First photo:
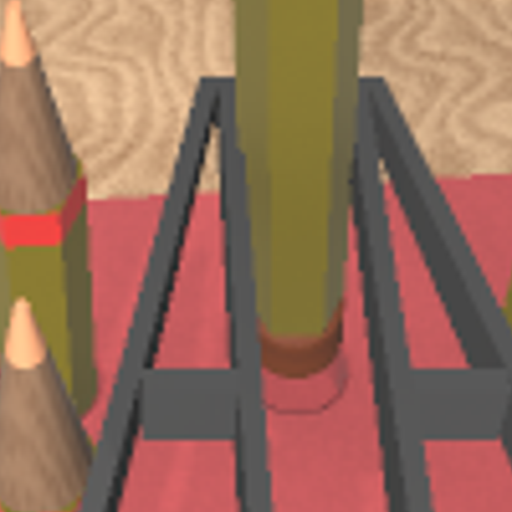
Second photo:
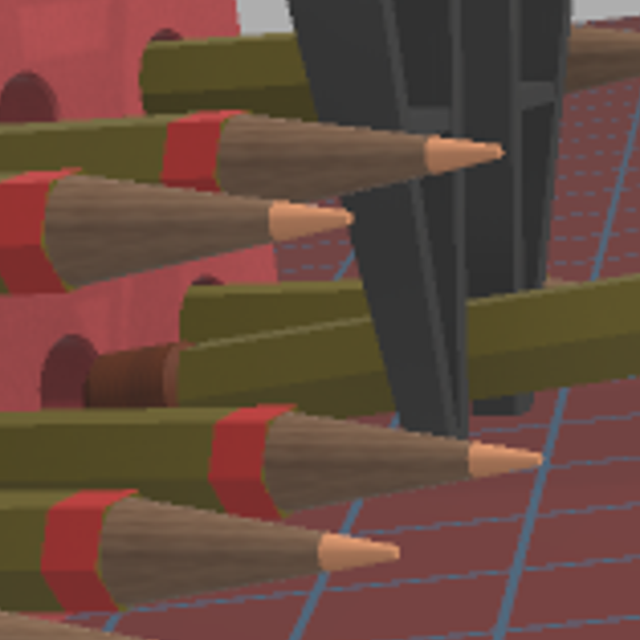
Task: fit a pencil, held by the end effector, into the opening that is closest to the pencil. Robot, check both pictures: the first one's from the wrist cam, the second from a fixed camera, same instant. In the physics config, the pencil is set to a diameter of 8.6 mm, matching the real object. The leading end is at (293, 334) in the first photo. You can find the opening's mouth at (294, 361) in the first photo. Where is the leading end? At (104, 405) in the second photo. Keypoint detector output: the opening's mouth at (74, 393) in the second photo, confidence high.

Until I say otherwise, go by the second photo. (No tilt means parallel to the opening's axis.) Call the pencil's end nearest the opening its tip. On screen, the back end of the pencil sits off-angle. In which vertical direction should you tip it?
Down
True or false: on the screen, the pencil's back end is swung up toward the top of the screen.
True
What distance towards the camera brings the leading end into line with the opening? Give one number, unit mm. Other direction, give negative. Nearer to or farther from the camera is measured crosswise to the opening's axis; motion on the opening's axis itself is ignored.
0
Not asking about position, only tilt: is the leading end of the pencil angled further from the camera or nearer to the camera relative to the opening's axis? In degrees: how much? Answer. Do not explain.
Nearer, 2 deg
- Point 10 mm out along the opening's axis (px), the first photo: (300, 305)
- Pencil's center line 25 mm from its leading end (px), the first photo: (295, 210)
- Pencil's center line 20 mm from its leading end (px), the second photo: (316, 373)
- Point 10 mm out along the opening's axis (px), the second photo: (176, 391)
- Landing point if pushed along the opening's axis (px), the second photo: (76, 406)
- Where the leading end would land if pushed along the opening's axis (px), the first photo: (292, 349)
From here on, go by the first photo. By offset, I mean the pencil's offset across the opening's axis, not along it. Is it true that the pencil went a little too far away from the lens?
Yes
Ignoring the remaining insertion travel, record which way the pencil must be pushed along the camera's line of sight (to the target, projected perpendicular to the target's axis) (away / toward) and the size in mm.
Toward, 1 mm
